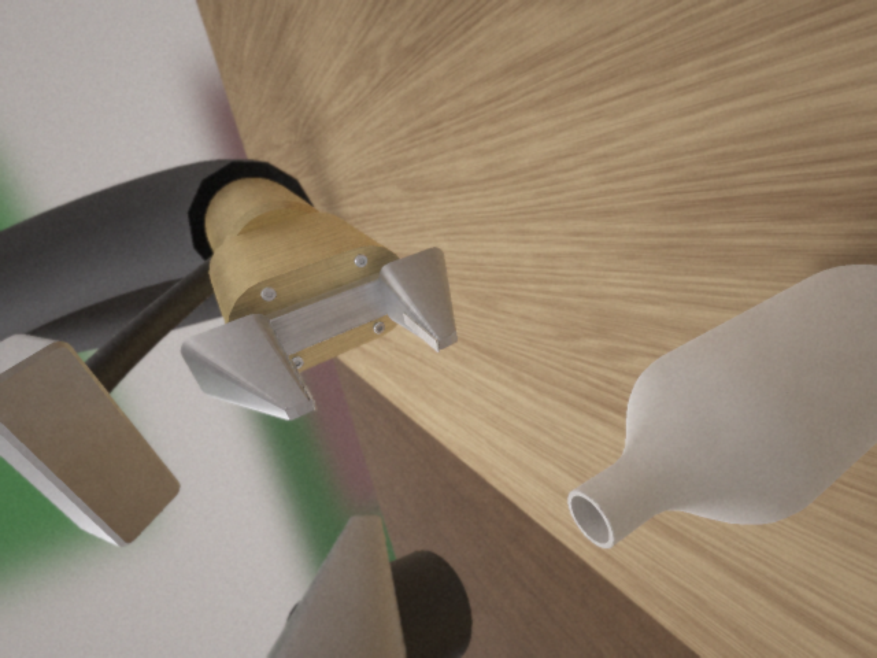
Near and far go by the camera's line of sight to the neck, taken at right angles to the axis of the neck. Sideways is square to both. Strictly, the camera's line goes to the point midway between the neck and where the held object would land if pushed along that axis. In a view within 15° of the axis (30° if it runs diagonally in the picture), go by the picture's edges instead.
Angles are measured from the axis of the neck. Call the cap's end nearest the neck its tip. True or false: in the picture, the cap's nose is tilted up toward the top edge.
False
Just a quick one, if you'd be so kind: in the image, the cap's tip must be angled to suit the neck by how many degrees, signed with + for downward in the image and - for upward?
-2°
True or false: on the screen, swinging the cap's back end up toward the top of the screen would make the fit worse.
True
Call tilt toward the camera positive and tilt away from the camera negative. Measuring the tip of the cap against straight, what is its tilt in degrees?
-34°
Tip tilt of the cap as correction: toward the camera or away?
As correction, the tip should be tilted 34° toward the camera.
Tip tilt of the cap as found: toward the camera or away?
As found, the tip is tilted 34° away from the camera.
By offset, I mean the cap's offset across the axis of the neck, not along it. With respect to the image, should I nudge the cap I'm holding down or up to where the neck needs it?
down
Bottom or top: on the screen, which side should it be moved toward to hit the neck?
bottom
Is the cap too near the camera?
Yes
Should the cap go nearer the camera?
No
